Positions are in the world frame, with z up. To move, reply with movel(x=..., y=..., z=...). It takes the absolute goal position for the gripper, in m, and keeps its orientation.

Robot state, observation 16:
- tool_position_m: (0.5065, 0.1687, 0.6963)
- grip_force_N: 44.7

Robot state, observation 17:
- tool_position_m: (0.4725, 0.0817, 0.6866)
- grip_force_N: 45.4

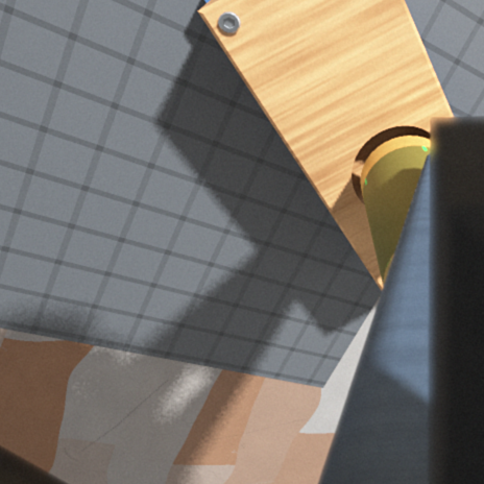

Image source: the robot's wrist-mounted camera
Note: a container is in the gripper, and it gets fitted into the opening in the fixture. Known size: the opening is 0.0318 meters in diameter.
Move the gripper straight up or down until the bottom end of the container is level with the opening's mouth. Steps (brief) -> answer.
Now at (0.4725, 0.0817, 0.6866)
Move by (0.0000, 0.0000, -0.0019)
x: 0.4725 + 0.0000 = 0.4725
y: 0.0817 + 0.0000 = 0.0817
z: 0.6866 - 0.0019 = 0.6847
So: movel(x=0.4725, y=0.0817, z=0.6847)
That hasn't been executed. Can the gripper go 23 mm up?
movel(x=0.4725, y=0.0817, z=0.7096)
